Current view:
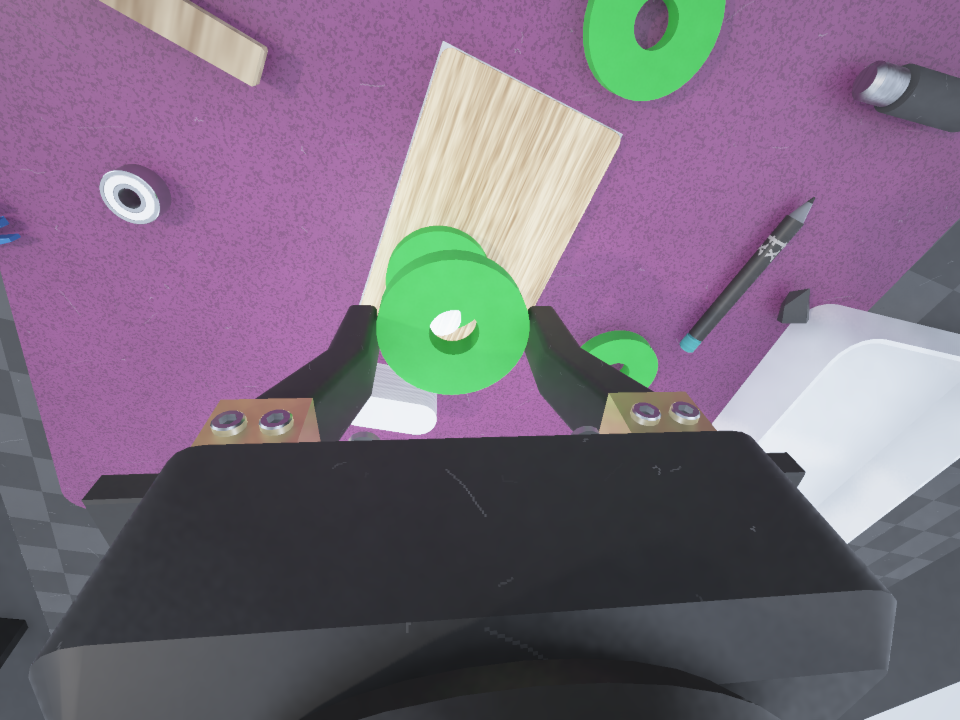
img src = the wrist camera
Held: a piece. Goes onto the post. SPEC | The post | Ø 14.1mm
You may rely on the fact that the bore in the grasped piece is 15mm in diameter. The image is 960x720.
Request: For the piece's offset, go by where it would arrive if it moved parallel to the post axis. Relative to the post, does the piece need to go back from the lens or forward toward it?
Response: Back from the lens, 10 mm.

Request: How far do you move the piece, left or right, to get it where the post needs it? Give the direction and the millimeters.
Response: 4 mm left
